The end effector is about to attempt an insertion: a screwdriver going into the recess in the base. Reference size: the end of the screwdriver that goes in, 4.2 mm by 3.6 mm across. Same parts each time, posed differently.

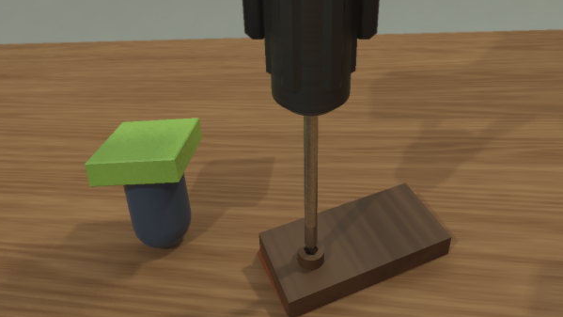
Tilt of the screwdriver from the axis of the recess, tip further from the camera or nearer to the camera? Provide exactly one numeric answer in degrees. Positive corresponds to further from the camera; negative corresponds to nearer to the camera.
0.0
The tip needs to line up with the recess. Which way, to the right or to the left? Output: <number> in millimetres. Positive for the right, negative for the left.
0.1
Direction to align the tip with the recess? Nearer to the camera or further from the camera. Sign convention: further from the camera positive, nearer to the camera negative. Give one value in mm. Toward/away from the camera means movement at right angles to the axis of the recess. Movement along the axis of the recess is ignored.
0.1
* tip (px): (310, 243)
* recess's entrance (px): (311, 249)
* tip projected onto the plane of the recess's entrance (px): (310, 249)
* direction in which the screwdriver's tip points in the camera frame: [0.00, 0.88, 0.48]

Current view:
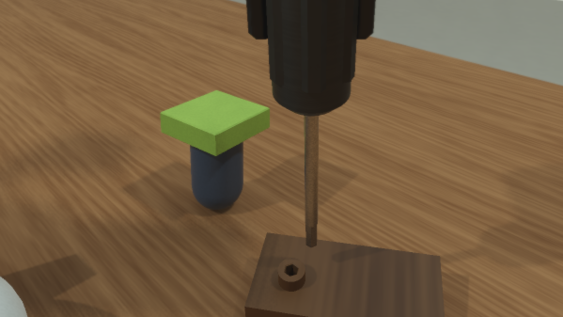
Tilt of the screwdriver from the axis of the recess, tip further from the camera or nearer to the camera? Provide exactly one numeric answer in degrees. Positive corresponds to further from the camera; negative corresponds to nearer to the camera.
0.2
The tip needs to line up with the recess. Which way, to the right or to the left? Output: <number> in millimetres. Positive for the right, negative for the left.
-6.7
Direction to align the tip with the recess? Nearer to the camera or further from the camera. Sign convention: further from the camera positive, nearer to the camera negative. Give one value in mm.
-5.3
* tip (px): (311, 243)
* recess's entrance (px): (291, 269)
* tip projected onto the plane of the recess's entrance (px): (311, 255)
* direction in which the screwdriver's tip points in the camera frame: [0.00, 0.88, 0.48]

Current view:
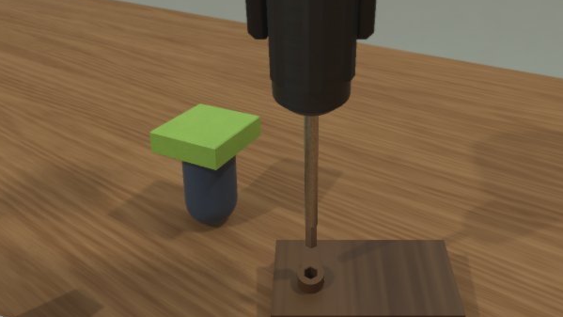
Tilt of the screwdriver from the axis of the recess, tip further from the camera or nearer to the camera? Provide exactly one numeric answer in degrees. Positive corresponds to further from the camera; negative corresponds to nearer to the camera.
0.0
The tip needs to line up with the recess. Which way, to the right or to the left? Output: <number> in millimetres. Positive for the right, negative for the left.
-0.2
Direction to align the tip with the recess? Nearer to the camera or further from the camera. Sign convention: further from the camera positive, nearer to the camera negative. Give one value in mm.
-3.7
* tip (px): (311, 243)
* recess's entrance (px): (310, 272)
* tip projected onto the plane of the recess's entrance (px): (311, 263)
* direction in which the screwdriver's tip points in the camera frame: [0.00, 0.88, 0.48]

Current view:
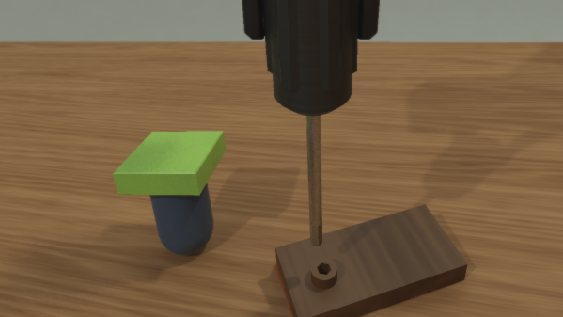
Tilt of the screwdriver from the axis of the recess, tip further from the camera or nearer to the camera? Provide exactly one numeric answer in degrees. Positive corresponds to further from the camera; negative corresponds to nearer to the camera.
0.0
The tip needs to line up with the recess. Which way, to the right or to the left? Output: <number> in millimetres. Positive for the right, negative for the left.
2.4
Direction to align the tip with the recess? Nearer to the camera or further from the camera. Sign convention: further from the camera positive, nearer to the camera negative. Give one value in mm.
-1.9
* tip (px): (316, 242)
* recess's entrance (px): (324, 268)
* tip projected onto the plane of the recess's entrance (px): (316, 263)
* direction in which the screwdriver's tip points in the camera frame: [0.02, 0.87, 0.48]

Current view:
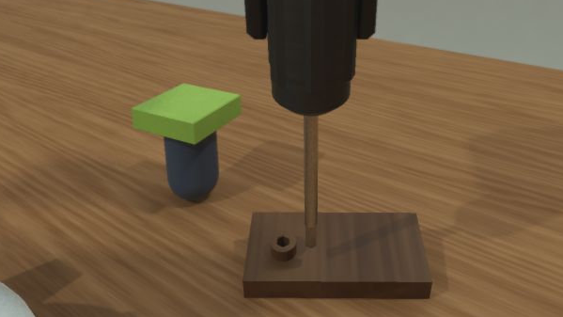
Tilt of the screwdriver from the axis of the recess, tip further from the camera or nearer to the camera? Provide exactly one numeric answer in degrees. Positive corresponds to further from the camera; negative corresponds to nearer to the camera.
0.0
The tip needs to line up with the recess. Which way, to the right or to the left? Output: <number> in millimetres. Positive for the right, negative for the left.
-9.4
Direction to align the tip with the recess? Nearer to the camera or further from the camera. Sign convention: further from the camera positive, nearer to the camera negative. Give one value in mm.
5.0
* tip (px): (310, 243)
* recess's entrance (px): (283, 241)
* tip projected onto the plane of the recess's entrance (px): (310, 252)
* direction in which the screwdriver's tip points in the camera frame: [0.00, 0.88, 0.48]

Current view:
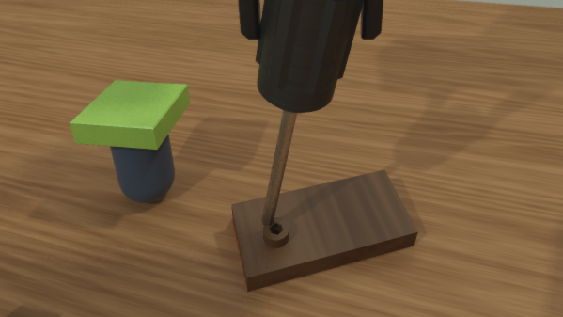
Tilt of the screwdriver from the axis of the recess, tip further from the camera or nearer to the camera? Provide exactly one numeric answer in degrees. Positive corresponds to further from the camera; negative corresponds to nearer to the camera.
-1.1
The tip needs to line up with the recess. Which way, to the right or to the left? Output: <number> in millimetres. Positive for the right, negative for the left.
3.1
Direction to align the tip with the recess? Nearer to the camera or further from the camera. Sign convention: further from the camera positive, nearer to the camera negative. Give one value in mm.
-1.5
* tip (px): (267, 221)
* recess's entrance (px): (276, 228)
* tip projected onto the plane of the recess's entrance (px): (267, 225)
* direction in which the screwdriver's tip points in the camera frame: [-0.18, 0.81, 0.56]

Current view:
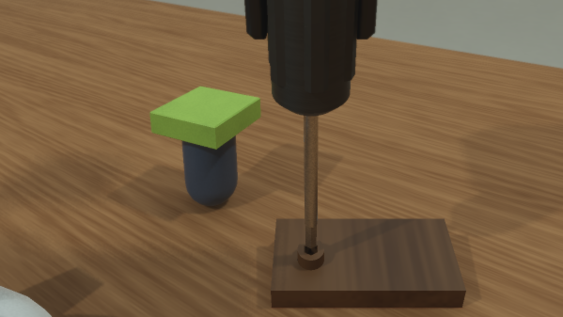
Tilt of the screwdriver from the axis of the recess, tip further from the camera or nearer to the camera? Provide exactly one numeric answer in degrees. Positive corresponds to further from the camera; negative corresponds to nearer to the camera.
0.0
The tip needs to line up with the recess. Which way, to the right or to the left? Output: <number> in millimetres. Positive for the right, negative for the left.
0.0
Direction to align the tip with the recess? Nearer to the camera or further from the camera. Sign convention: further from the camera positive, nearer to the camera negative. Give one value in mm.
0.0
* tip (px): (310, 243)
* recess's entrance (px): (310, 248)
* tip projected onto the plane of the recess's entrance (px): (310, 248)
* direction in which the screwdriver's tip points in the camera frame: [0.00, 0.88, 0.48]
